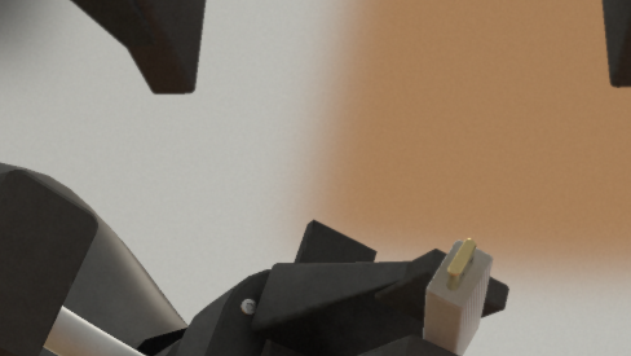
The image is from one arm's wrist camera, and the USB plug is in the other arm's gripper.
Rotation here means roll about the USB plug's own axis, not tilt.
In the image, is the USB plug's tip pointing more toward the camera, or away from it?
Toward
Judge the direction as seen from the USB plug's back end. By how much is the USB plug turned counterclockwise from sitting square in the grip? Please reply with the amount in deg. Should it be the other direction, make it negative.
15
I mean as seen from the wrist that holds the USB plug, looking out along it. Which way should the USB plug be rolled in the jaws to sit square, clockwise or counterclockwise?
Clockwise
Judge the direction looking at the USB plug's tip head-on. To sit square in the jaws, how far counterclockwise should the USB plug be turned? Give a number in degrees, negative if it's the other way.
15
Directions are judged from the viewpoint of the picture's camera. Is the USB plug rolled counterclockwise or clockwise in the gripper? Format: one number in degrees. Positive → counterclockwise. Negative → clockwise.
-15
